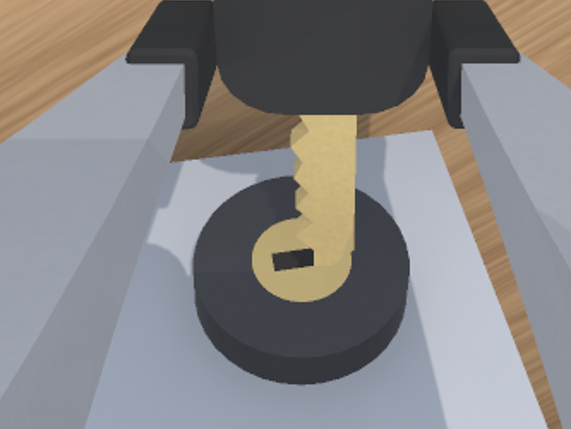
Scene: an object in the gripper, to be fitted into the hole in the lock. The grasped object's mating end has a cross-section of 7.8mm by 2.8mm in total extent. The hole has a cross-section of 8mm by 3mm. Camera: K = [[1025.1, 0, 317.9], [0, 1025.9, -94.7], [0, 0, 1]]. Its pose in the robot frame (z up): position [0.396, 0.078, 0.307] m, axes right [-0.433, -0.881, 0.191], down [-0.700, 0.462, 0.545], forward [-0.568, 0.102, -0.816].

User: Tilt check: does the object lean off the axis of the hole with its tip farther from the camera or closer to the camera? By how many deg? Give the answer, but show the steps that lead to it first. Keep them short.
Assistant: Tip at (323, 257)
30 mm back along its center line: (322, 82)
If it were straight, that would be at (331, 86)
The difference has a component of 4.6 px farther from the camera
At about 6.09 px/mm, that's 4.6 / 6.09 = 0.8 mm
Its rear end leans asin(0.8 / 30) = 2° that way, so its tip points closer to the camera
So: 2° closer

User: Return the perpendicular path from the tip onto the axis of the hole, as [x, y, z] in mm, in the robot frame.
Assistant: [0.8, 1.5, -5.7]

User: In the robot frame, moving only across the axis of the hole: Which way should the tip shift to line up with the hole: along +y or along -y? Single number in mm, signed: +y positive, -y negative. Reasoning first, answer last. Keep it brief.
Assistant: Move right ≈ -2.9 mm, along [-0.46, -0.86, 0.22]
Move farther from the camera ≈ 5.2 mm, along [-0.10, -0.19, -0.98]
y: -2.9 × -0.86 + 5.2 × -0.19 = 1.5 mm
So: +1.5

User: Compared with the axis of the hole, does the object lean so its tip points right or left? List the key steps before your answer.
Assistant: Tip at (323, 257)
30 mm back along its center line: (322, 82)
If it were straight, that would be at (331, 86)
The difference has a component of 8.4 px left
At about 8.76 px/mm, that's 8.4 / 8.76 = 1.0 mm
Its rear end leans asin(1.0 / 30) = 2° that way, so its tip points right
So: Right

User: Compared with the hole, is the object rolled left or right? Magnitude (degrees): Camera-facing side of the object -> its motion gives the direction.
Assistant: 11° left

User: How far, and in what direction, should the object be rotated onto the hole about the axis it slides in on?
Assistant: 11 degrees counterclockwise

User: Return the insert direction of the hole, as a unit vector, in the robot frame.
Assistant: [-0.88, 0.47, 0.00]

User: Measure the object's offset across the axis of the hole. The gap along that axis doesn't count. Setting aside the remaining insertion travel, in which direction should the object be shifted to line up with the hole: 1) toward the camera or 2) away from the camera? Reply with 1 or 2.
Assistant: 2

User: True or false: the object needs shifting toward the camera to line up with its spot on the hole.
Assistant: False

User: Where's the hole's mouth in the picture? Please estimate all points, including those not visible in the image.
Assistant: (301, 258)

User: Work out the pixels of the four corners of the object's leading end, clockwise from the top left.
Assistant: (314, 248), (332, 248), (332, 265), (314, 265)

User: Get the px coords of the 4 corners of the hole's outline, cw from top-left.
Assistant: (271, 253), (327, 245), (332, 263), (274, 271)

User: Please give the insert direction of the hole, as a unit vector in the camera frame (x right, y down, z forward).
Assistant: [-0.03, 0.83, 0.55]

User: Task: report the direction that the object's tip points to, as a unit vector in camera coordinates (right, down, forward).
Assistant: [0.00, 0.85, 0.53]

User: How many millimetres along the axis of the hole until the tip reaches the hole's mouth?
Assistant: 7.2 mm

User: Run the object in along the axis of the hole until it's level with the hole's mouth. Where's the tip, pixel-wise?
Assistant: (321, 291)
